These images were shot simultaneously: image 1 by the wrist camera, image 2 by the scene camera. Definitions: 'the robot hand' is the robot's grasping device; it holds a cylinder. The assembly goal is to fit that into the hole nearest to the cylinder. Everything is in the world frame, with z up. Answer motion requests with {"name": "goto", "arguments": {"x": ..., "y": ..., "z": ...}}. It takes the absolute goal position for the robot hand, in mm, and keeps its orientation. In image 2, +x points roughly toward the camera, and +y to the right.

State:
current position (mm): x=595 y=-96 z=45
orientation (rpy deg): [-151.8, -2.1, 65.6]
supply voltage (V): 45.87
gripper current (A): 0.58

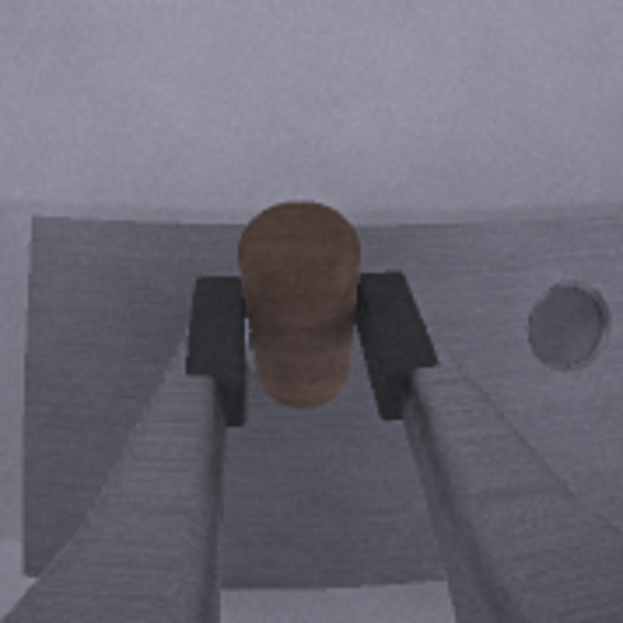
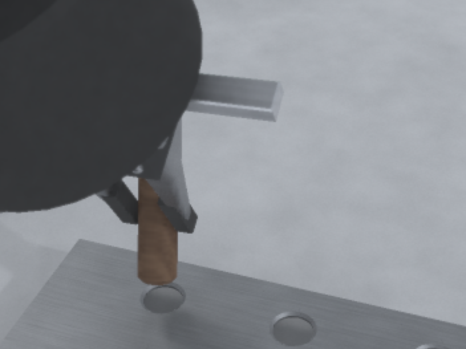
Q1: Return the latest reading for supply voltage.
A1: 45.87 V
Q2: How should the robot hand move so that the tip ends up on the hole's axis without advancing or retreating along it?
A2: {"name": "goto", "arguments": {"x": 591, "y": -95, "z": 45}}
